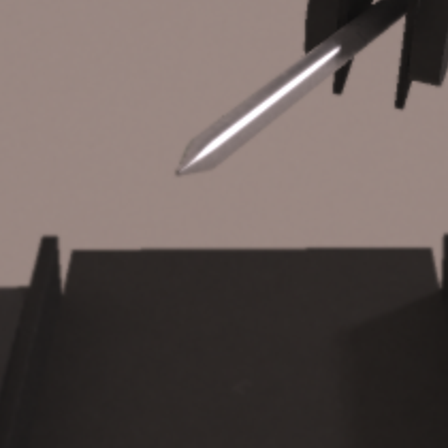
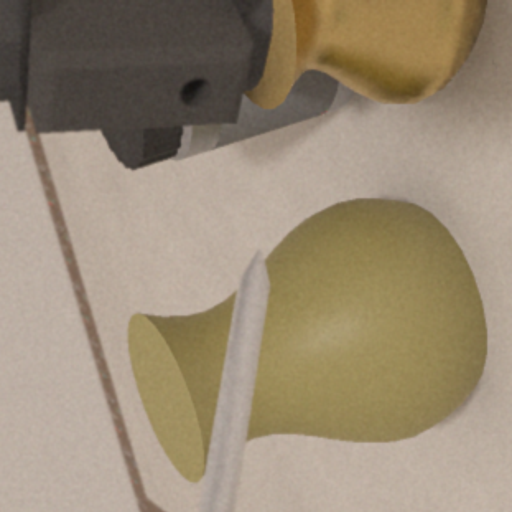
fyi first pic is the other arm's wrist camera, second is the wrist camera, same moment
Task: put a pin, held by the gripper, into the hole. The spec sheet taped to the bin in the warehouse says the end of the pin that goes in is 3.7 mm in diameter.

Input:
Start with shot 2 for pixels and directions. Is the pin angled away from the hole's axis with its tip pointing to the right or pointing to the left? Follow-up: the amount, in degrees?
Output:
Right, 23 deg
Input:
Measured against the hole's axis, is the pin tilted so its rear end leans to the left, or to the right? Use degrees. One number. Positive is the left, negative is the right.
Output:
23
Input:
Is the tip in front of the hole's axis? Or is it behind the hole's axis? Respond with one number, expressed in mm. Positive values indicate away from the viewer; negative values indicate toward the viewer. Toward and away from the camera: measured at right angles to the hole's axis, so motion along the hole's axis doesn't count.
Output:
2
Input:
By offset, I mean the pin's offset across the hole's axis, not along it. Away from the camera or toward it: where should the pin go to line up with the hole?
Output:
Toward it
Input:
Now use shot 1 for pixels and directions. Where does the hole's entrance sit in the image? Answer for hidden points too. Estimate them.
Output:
(169, 303)
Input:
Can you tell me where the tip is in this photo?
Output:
(177, 173)
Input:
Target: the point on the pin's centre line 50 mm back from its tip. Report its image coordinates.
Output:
(354, 36)
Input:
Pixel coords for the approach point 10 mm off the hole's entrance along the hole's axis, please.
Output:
(175, 243)
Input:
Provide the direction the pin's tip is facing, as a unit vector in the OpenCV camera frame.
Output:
[-0.39, 0.34, -0.86]
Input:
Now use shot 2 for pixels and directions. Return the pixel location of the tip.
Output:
(259, 251)
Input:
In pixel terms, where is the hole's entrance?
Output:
(196, 92)
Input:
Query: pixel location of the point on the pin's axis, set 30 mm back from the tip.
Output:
(226, 452)
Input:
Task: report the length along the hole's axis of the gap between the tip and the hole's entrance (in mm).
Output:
28 mm
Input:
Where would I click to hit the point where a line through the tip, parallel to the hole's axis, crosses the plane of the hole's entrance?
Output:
(198, 105)
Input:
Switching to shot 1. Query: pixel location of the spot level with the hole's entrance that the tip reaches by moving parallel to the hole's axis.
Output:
(161, 326)
